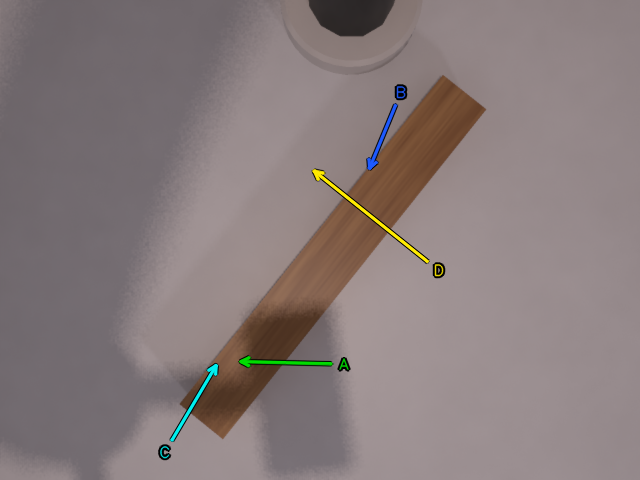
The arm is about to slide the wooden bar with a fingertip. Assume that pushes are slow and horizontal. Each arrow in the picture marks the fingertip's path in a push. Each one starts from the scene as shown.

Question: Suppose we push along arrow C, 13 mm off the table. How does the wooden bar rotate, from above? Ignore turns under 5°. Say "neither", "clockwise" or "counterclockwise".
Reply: neither

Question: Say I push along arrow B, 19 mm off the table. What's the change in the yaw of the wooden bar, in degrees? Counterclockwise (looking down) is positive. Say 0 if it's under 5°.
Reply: 0
